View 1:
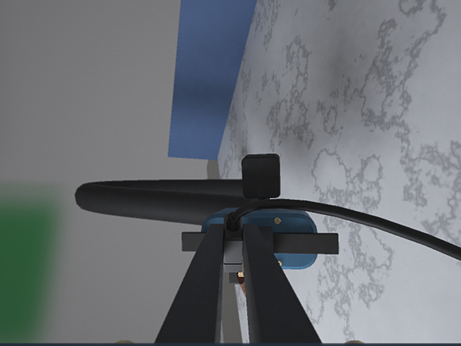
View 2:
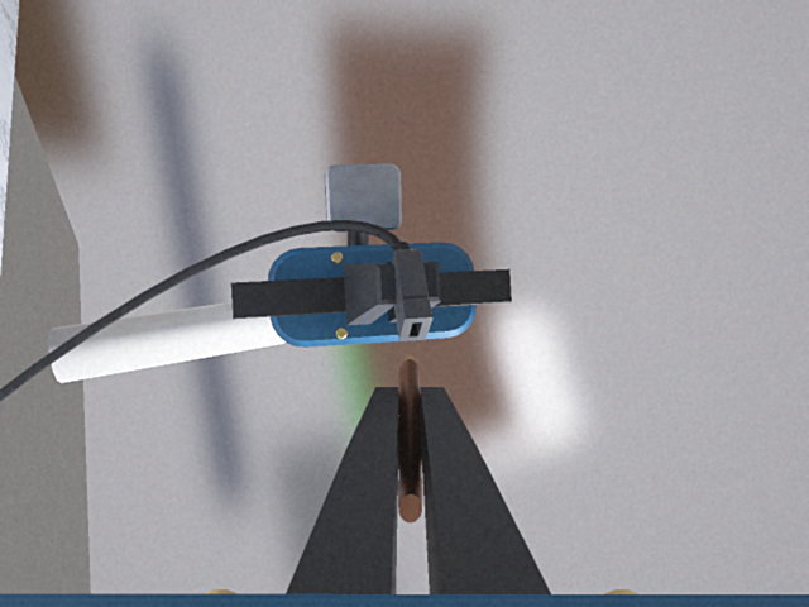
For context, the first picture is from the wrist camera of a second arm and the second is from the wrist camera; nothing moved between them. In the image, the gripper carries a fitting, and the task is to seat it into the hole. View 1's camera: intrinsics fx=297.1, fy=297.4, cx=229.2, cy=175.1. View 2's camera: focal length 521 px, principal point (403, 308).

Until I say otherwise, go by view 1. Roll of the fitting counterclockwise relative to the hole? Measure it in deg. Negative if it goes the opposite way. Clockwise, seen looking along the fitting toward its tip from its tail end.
6
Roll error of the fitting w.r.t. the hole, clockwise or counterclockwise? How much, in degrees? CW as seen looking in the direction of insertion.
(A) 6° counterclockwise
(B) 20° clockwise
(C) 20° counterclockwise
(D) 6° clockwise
A
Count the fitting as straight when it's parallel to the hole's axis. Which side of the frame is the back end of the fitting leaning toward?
Right
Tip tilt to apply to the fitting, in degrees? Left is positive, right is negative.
-8°
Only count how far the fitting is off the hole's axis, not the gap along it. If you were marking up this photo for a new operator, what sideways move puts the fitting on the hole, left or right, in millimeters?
Left, 3.9 mm
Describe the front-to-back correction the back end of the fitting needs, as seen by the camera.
Leaning toward the camera
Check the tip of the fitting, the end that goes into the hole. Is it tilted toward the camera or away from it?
Toward the camera
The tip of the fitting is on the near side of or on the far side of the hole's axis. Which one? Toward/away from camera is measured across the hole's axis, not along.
Far side
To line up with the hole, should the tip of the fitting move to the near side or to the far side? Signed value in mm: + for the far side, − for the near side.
-4.6
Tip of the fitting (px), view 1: (240, 264)
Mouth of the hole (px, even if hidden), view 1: (232, 259)
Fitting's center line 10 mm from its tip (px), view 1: (242, 271)
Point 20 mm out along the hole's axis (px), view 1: (232, 281)
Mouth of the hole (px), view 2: (415, 329)
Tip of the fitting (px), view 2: (409, 361)
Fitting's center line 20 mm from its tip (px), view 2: (409, 427)
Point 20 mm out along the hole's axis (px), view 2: (425, 395)
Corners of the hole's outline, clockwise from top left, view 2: (412, 322), (422, 322), (418, 336), (408, 337)
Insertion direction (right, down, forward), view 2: [-0.13, -0.87, 0.48]
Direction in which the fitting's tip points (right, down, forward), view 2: [0.00, -0.73, 0.69]
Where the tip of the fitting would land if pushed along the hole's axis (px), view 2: (403, 323)
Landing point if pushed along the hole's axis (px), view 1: (241, 251)
